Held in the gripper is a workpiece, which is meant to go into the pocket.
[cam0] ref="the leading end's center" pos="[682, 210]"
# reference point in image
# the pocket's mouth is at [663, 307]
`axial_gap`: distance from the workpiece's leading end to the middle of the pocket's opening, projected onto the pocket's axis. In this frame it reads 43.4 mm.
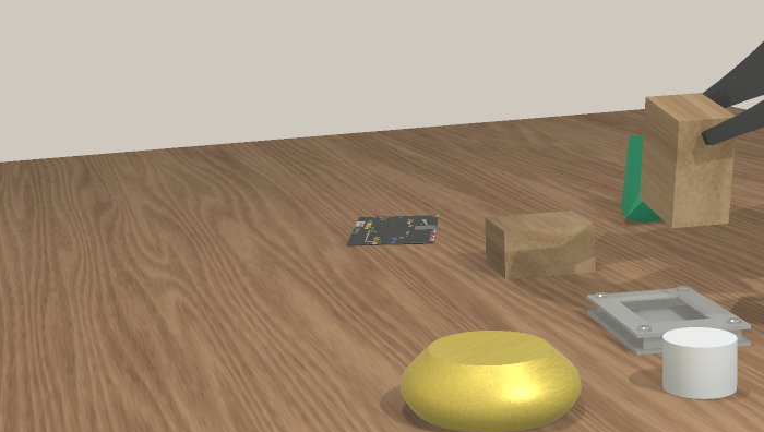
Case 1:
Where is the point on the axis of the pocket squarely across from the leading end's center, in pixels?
[663, 217]
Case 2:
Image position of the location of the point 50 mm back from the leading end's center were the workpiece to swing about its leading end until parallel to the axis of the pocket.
[683, 104]
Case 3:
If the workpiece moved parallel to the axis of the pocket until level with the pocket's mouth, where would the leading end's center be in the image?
[682, 299]
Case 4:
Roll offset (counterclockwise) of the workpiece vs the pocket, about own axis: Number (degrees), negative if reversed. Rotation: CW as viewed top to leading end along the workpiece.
1
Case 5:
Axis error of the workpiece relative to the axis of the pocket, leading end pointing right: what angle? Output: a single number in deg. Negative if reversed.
-4
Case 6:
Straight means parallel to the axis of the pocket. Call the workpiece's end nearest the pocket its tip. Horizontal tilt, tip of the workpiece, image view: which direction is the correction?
Right
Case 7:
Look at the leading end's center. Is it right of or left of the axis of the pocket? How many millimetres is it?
Right, 9.0 mm
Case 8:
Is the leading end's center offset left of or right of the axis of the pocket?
Right
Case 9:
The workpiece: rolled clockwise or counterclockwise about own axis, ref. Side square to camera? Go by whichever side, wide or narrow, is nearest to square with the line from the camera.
Counterclockwise
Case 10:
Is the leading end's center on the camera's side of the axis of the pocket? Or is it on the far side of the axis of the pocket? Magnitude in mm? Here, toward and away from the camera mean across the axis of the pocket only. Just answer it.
Far side, 15.1 mm
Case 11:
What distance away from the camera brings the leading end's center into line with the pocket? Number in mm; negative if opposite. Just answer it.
-15.1
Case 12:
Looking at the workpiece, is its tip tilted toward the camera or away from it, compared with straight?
away
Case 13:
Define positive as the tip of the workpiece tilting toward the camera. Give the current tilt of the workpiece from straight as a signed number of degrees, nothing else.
-9
